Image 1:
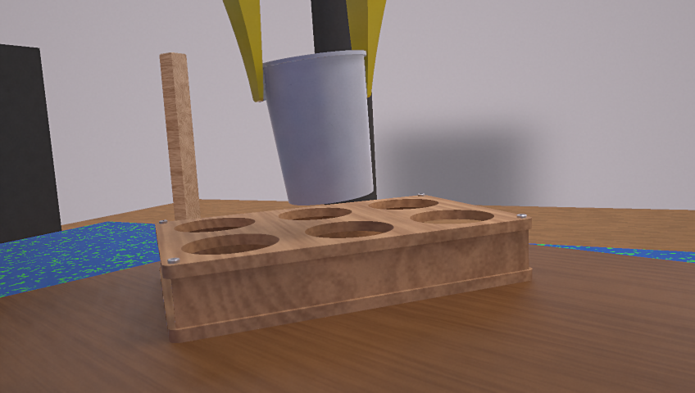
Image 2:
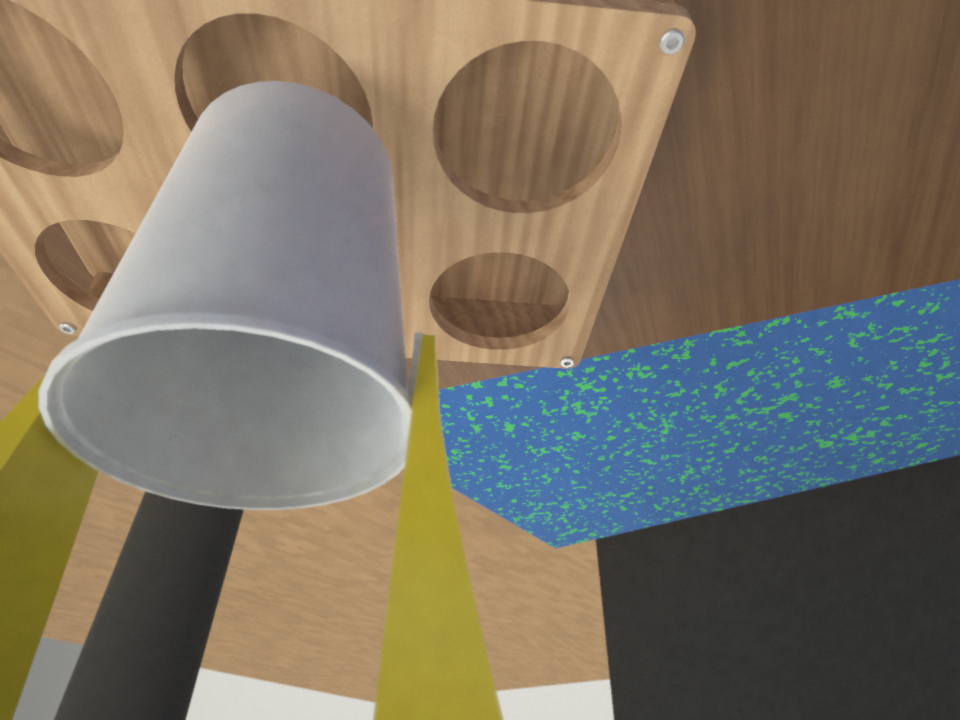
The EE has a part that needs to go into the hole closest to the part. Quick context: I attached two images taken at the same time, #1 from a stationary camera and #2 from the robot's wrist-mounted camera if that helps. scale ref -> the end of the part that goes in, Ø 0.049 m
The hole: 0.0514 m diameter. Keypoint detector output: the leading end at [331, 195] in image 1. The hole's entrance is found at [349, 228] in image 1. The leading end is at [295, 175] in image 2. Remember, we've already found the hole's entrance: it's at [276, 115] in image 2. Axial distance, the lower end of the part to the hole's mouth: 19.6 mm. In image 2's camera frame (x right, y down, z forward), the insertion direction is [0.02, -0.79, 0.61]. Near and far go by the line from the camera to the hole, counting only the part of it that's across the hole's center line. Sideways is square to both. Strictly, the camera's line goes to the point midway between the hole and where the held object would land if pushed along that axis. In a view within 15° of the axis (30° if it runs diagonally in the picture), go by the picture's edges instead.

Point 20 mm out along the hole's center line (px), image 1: [347, 194]
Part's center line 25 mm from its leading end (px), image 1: [324, 152]
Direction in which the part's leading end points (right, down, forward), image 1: [0.14, 0.98, 0.16]
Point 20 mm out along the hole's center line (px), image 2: [258, 159]
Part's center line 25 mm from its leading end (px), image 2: [283, 241]
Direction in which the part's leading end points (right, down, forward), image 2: [-0.07, -0.79, 0.61]
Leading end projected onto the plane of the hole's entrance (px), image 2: [311, 133]
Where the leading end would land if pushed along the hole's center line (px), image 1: [333, 229]

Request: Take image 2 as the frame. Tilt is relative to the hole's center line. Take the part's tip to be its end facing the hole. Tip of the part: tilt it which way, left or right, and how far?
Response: 5° to the right

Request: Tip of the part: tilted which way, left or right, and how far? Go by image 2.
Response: 5° to the left

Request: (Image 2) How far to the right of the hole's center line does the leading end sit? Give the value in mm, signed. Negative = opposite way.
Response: 9.5

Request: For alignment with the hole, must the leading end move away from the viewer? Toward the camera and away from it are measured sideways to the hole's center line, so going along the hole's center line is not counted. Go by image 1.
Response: No

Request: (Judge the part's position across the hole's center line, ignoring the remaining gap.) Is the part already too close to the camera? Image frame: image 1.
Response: No
